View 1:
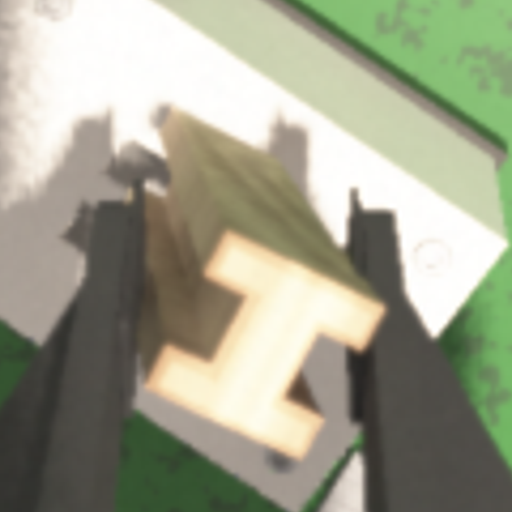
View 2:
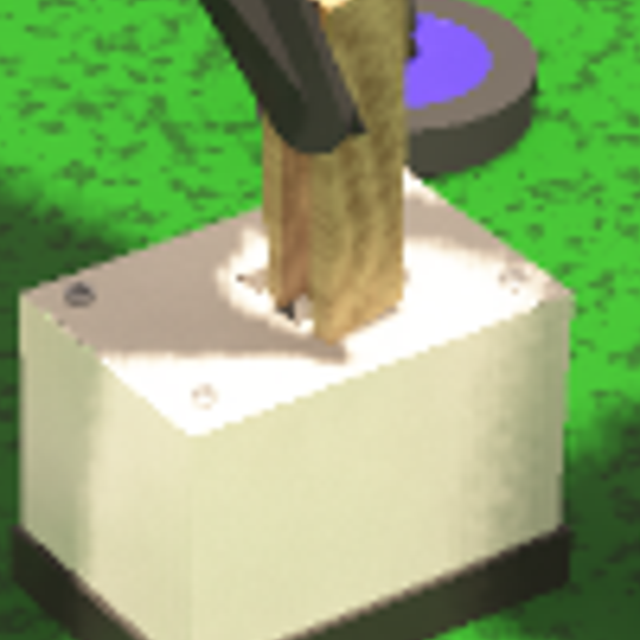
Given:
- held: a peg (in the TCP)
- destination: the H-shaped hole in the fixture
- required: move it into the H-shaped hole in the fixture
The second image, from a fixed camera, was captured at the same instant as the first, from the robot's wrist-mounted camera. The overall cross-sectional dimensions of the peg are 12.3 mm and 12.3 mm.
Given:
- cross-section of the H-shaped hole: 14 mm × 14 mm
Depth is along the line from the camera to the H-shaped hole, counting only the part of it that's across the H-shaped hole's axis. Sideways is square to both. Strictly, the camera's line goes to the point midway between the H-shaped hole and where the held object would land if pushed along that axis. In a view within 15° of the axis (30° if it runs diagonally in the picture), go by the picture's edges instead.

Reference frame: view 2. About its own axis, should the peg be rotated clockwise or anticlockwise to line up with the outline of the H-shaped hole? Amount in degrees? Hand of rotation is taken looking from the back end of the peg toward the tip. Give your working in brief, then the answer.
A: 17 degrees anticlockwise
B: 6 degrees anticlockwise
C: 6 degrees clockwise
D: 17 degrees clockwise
Across its tip, its midline runs from (301, 321) to (366, 279)
Matched to the H-shaped hole, that would run from (298, 318) to (368, 282)
So it's rolled about 6° anticlockwise
So: C
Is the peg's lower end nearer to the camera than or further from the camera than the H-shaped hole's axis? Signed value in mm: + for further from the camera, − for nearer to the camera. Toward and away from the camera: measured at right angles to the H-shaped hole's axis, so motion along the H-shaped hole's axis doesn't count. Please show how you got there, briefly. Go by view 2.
View 2: tip at (333, 300), H-shaped hole at (310, 282)
View 1: tip at (197, 183), H-shaped hole at (148, 224)
Let g be the gap along the axis, d the offset away from view 2's camera, and s the offset to the right in view 2
s ≈ 3.0 mm
In view 2 it looks -2.2 mm out along the axis: 0.85 g + 0.53 d = -2.2
In view 1 it looks 2.1 mm across the axis (right is positive): -0.62 d - 0.78 s = 2.1
Solving: g = 1.9 mm, d = -7.2 mm
So: -7.2
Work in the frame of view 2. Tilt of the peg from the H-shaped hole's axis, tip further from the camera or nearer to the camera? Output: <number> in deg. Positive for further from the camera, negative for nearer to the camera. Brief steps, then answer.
If it were straight, the peg would be seen about 58° from end-on
It's seen about 44° from end-on
Its back end leans 58 - 44 = 14° nearer to the camera, so its tip points further from the camera
So: +14
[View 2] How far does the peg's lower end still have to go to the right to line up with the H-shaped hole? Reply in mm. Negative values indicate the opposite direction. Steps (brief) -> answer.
Tip at (333, 300), H-shaped hole at (310, 282)
Gap along the axis ≈ 1.9 mm
Pushed straight in, it lands at (333, 313)
Its miss has a component of 23.4 px to the right
Scale that way ≈ 7.9 px/mm
Offset = 23.4 / 7.9 = 3.0 mm
So: -3.0
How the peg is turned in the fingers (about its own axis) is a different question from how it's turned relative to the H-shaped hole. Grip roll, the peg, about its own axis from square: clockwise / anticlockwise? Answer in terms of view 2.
Clockwise
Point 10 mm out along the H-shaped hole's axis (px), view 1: (130, 252)
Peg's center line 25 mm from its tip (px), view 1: (220, 238)
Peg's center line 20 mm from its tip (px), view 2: (333, 186)
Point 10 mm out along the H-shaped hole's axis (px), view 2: (312, 215)
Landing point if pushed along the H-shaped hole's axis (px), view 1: (200, 178)
